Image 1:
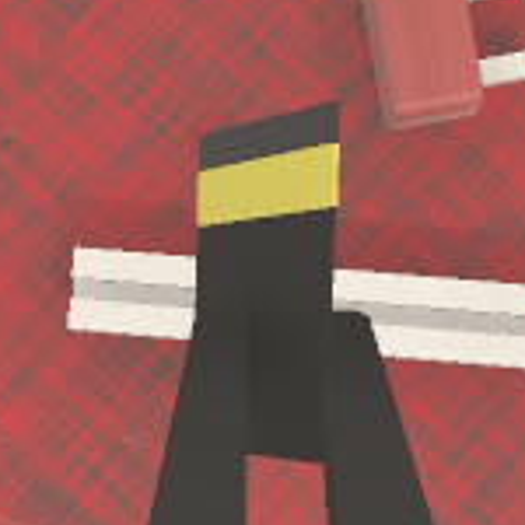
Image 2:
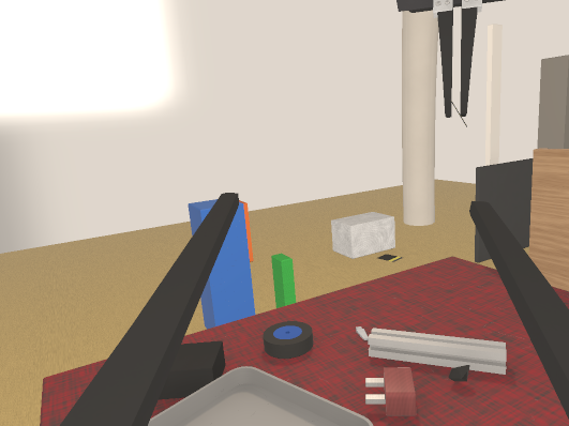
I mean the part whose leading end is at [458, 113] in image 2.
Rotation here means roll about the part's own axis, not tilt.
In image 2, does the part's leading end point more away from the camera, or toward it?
Toward
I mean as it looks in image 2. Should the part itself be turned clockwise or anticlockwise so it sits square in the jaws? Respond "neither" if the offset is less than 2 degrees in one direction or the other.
Clockwise
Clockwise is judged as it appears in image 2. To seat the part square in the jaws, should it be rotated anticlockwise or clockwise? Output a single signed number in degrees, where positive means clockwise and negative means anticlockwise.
29.9
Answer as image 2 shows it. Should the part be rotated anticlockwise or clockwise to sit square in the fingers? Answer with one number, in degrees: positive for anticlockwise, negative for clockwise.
-29.9
